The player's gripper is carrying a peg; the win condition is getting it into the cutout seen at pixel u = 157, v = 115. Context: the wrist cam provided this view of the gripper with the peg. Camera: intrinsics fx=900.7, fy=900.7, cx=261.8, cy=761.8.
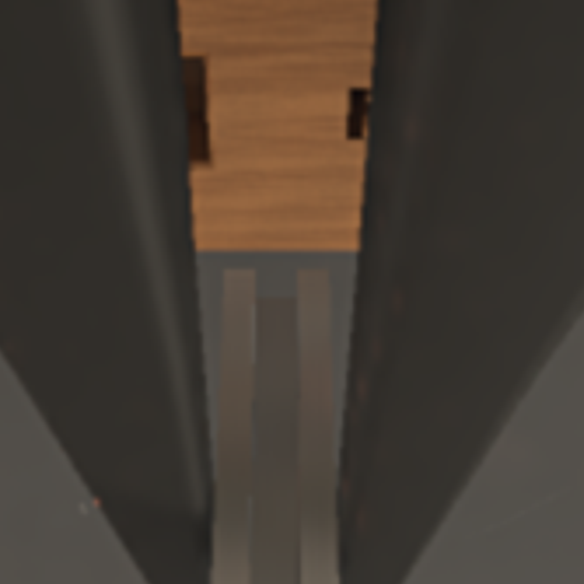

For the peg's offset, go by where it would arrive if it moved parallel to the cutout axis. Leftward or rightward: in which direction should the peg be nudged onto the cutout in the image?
Leftward
